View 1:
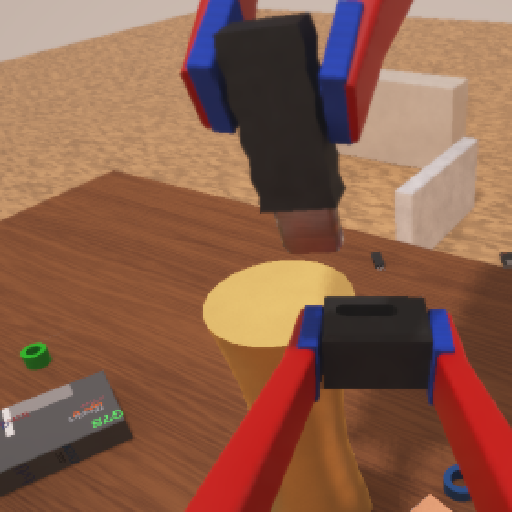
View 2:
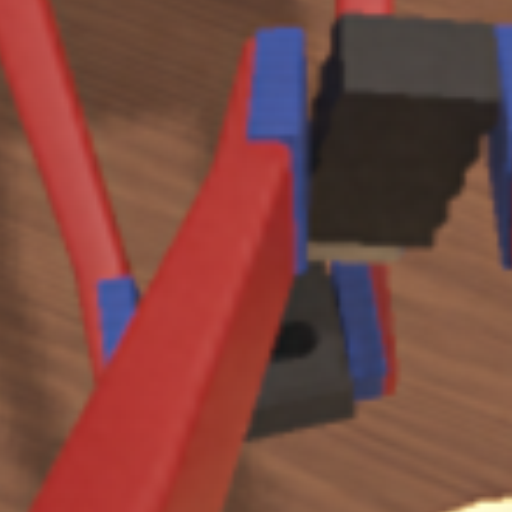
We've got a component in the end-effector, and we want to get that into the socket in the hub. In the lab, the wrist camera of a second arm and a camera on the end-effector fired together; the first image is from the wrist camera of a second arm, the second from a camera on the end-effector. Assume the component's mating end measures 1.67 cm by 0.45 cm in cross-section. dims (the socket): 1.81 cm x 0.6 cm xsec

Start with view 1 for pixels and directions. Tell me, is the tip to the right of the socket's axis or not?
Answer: no
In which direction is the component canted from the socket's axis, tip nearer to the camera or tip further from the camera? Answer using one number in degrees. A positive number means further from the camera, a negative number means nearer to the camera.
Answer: 0.7
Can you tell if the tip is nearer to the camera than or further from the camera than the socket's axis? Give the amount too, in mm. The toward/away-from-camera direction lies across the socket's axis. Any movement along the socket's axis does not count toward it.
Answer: 5 mm nearer
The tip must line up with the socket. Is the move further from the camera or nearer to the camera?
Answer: further
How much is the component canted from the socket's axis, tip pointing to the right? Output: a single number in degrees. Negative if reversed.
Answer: 10.4
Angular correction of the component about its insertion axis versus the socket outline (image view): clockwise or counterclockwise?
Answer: counterclockwise
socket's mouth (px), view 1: (366, 310)
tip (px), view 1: (314, 249)
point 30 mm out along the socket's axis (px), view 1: (370, 216)
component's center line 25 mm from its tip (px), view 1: (293, 158)
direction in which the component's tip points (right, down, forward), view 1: [0.15, 0.78, 0.61]
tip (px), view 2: (345, 249)
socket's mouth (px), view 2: (261, 347)
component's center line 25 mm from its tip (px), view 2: (375, 172)
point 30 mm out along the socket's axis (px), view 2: (246, 280)
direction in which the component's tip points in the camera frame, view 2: [-0.17, 0.49, 0.85]
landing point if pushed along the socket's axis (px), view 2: (347, 301)
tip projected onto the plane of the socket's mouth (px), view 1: (316, 318)
